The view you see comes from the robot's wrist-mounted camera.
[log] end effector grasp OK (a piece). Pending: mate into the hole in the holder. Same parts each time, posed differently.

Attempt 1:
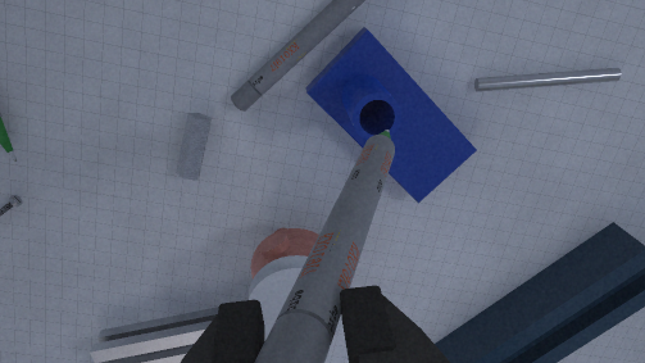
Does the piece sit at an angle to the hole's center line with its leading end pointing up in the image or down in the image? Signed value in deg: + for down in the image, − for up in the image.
-1.6
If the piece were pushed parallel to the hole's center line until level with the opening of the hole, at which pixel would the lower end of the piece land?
(375, 112)

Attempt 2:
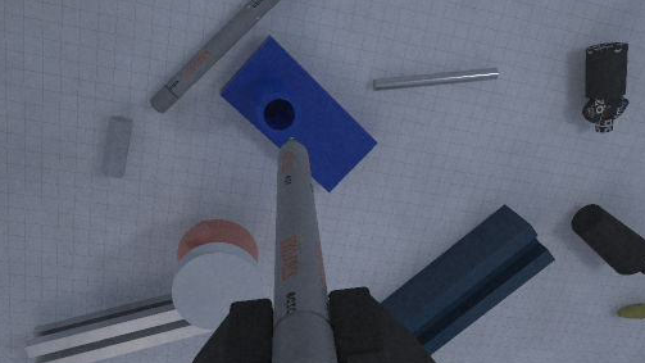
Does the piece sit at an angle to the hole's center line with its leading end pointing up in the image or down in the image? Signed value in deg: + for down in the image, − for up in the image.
-0.7
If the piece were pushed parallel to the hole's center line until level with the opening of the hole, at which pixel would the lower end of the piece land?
(277, 106)

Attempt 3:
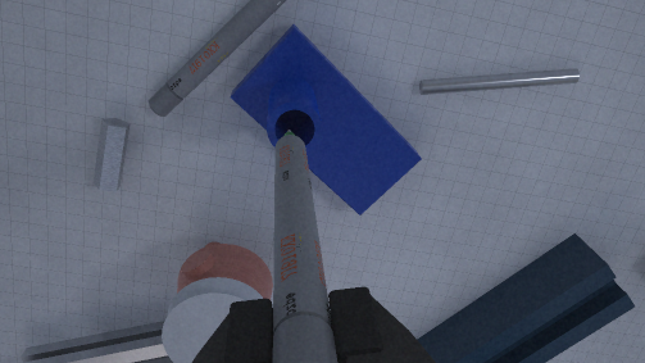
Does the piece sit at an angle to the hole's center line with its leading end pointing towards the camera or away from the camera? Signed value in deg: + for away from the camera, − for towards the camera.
0.3
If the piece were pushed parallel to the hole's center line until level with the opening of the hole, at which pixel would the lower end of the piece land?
(289, 130)

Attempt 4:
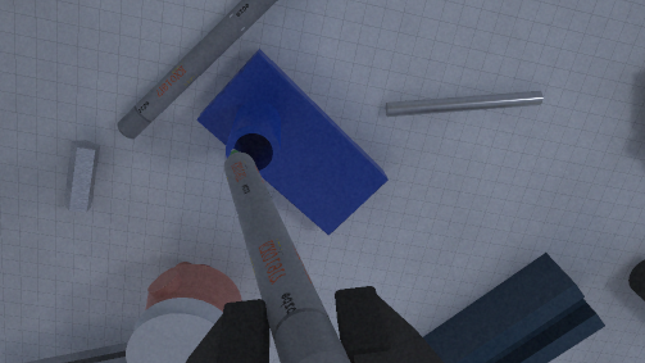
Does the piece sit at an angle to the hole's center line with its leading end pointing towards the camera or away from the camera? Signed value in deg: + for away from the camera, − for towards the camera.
4.4
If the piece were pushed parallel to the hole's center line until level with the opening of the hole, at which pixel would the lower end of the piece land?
(234, 147)

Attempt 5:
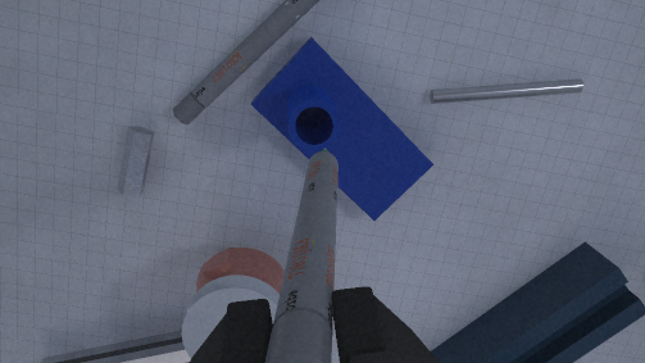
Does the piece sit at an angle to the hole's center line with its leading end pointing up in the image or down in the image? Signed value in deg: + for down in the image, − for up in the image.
-1.1
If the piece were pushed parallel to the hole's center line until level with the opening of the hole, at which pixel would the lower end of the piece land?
(323, 142)

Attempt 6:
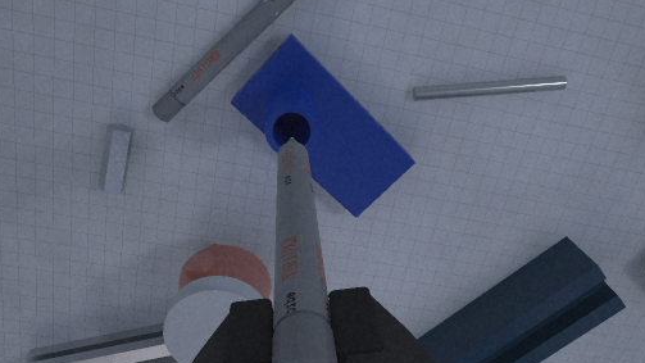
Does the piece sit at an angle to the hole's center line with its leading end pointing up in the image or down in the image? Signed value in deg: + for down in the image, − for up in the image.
0.0
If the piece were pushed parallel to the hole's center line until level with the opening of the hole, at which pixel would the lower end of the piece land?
(291, 131)
